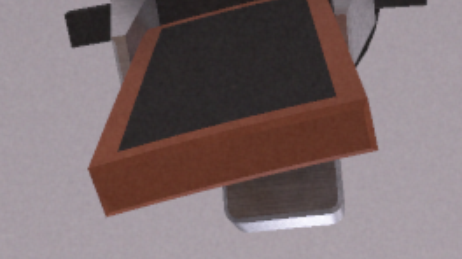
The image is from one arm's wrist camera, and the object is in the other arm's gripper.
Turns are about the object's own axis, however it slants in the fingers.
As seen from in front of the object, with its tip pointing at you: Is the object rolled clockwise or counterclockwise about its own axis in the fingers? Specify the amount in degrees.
Counterclockwise, 7 deg
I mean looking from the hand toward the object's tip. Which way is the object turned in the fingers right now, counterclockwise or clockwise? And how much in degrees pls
Clockwise, 7 deg
